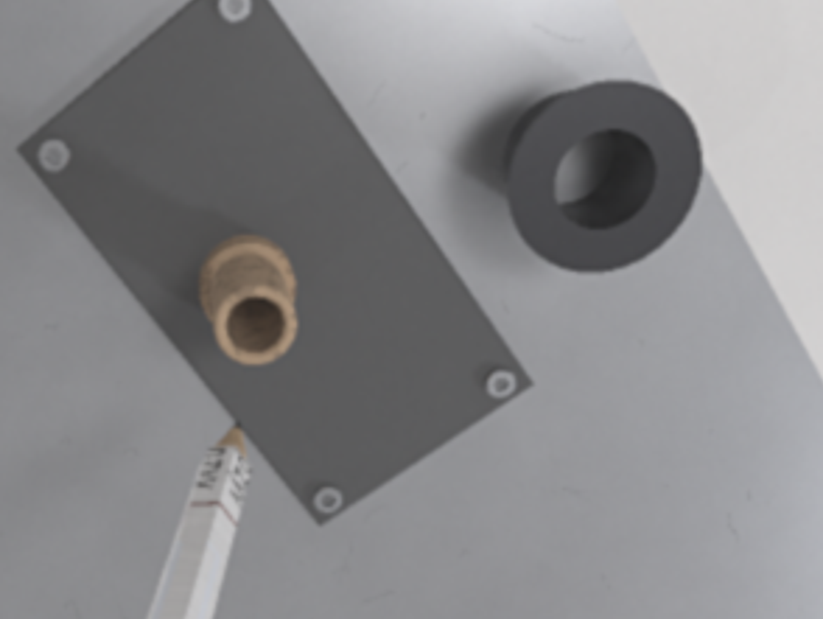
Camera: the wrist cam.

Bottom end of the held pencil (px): (238, 424)
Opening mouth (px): (255, 325)
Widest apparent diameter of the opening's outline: 60 px
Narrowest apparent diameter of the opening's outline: 57 px
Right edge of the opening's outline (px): (284, 320)
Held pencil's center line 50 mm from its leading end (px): (195, 565)
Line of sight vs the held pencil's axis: 25 degrees
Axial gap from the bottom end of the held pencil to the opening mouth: 9.2 mm
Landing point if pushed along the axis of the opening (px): (235, 406)
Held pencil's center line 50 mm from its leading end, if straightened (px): (256, 551)

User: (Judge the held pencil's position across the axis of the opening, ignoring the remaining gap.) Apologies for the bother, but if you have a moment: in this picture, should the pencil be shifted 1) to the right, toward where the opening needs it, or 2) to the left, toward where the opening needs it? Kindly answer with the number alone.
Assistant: 1

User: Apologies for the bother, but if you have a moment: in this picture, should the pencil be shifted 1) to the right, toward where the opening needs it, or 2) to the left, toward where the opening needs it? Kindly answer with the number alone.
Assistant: 1

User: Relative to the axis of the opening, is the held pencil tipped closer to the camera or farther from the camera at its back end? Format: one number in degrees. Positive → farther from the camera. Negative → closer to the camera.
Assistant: +1

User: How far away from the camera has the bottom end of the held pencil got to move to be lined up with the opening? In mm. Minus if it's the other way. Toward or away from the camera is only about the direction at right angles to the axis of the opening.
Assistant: -14.5

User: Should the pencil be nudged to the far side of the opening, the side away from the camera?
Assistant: No

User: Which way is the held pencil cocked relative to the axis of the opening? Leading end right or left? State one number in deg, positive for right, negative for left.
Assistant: +10

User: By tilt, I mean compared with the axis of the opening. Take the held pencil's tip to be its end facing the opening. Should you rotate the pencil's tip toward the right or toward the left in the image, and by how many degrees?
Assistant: Toward the left, 10°
